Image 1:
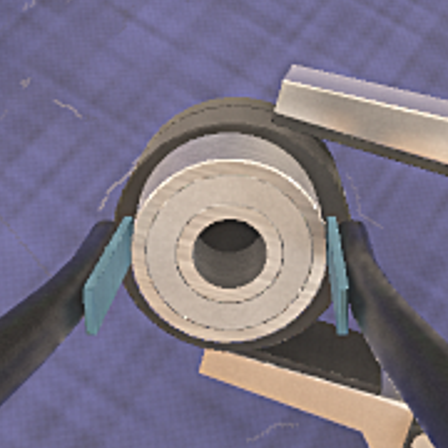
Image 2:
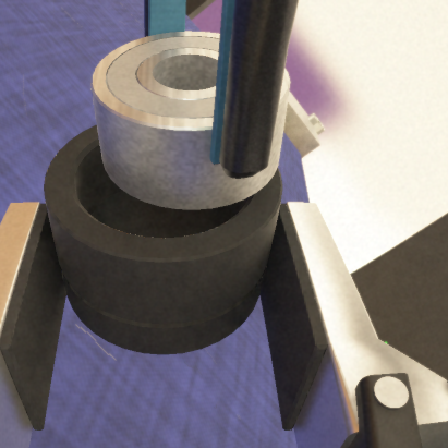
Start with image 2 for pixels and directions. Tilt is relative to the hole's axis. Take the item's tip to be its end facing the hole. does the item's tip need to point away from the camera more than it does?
no

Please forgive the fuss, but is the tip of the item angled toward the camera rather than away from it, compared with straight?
No

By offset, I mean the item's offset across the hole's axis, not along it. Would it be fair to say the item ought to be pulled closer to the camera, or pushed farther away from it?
pulled

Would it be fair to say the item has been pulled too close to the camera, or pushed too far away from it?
pushed

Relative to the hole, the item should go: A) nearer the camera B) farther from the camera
A

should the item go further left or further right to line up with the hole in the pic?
further left

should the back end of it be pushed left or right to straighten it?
right
